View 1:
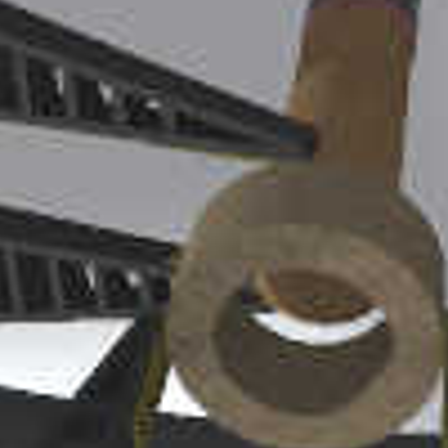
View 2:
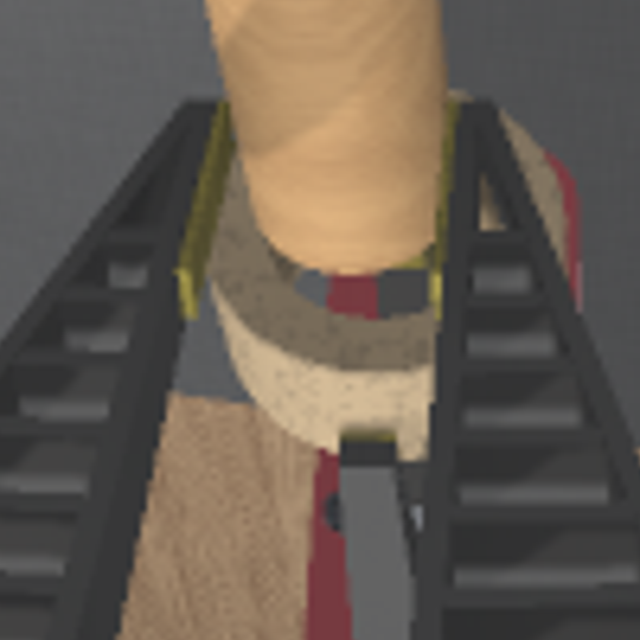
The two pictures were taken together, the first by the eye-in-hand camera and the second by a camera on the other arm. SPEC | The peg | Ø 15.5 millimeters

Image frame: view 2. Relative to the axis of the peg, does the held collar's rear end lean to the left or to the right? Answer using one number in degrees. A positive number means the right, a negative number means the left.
0
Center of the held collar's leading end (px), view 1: (315, 274)
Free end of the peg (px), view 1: (320, 277)
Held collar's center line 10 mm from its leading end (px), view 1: (306, 327)
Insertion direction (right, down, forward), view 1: [-0.01, -0.35, 0.94]
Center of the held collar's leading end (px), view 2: (382, 220)
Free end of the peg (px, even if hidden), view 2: (357, 203)
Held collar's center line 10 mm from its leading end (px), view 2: (393, 291)
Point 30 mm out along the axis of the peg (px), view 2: (392, 400)
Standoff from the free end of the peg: 2 mm
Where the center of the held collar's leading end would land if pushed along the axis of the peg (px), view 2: (379, 205)
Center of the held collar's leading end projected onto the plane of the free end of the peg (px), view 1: (317, 263)
